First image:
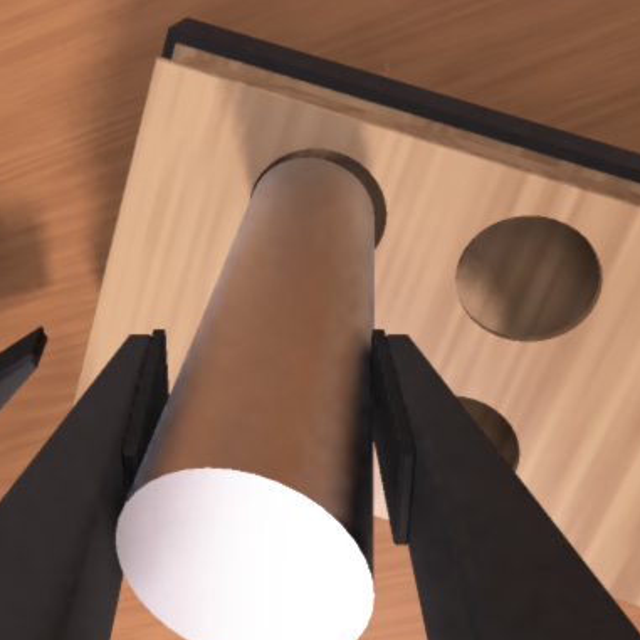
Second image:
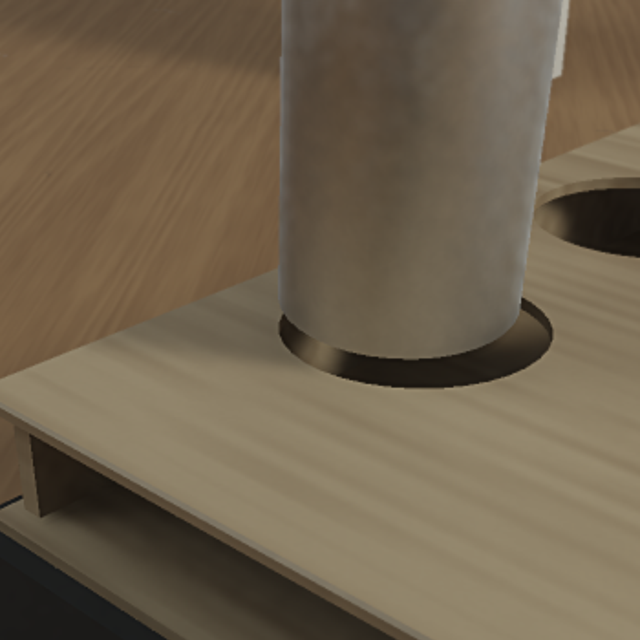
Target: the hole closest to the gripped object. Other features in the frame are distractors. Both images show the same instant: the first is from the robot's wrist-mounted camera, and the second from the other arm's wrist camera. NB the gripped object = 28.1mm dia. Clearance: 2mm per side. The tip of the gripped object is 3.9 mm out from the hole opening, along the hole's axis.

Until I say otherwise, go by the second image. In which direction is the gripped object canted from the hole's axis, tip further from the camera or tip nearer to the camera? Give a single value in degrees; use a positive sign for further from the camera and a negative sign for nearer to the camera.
5
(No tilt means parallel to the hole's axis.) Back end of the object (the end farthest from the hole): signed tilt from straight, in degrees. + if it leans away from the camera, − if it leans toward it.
-5°
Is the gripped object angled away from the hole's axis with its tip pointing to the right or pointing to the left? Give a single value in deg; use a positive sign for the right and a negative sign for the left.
-2
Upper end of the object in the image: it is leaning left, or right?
right
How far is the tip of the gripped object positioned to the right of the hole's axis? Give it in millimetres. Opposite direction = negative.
-2
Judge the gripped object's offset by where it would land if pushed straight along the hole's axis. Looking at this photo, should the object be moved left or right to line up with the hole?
It should be moved right.
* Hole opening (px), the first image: (316, 213)
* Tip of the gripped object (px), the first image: (311, 214)
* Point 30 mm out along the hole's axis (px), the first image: (312, 292)
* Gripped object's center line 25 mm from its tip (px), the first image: (296, 287)
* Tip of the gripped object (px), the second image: (398, 296)
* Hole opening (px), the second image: (414, 326)
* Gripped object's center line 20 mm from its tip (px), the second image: (411, 129)
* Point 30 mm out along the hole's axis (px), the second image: (427, 65)
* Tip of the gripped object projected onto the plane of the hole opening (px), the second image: (397, 327)
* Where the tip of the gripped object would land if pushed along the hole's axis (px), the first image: (311, 206)
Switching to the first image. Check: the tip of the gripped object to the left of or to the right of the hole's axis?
Left
